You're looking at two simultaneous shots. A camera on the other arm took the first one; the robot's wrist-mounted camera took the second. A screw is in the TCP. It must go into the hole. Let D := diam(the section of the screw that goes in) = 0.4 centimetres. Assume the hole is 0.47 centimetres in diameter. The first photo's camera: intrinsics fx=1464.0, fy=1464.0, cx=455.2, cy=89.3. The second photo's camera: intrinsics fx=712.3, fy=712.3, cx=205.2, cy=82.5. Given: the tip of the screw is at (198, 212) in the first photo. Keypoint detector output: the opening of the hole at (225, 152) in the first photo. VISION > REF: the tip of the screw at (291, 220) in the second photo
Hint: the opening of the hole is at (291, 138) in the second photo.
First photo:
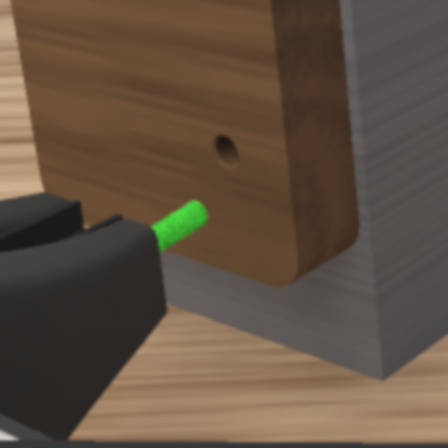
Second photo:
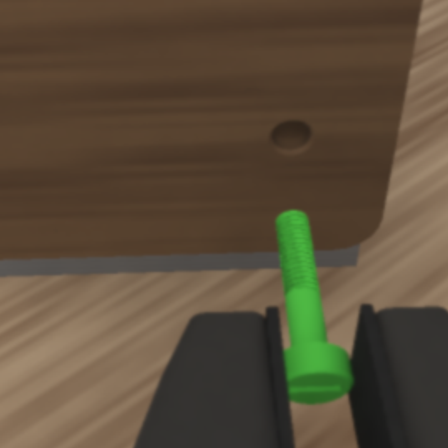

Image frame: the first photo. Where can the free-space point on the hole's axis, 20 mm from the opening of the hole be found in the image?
(124, 200)
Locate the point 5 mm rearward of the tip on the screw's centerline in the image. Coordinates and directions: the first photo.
(174, 227)
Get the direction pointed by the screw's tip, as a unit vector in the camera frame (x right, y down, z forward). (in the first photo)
[0.58, -0.39, 0.71]
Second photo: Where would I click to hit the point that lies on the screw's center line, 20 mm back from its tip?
(314, 383)
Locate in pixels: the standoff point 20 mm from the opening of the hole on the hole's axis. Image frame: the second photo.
(315, 272)
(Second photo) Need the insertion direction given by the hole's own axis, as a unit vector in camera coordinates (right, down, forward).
[-0.02, -0.60, 0.80]
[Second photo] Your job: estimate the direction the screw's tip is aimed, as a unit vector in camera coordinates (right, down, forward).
[-0.02, -0.66, 0.75]
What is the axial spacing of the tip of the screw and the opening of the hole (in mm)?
6.4 mm
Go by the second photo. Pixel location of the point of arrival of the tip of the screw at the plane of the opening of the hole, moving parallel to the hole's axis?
(285, 182)
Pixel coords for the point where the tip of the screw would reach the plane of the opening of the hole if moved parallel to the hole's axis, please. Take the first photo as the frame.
(229, 196)
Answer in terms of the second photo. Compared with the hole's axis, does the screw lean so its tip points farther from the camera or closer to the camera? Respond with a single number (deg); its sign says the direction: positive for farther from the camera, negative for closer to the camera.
-5
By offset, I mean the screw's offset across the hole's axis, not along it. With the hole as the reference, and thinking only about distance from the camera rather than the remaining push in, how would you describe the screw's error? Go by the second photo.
Further from the camera than the target
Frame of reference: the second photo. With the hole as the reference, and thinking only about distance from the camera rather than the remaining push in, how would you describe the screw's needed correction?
Closer to the camera
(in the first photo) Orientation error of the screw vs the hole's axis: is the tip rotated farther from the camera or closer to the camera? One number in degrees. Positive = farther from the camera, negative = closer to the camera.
-2
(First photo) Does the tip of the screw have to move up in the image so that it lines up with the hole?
Yes
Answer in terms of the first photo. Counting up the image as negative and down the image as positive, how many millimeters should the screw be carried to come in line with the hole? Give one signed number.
-6.3 mm
